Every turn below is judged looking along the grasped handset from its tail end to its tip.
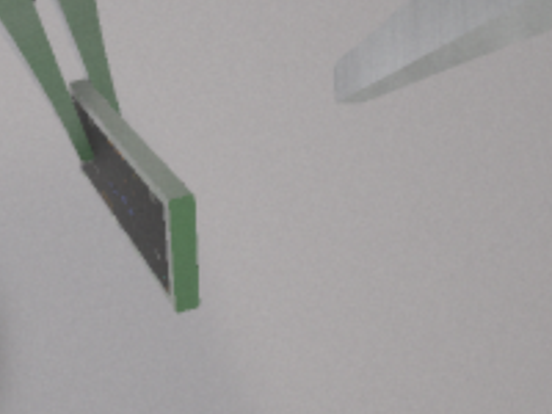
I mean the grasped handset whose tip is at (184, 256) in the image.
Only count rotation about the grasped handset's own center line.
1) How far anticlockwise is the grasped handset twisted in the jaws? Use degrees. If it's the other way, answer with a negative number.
6.7

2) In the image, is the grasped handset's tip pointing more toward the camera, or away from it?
toward
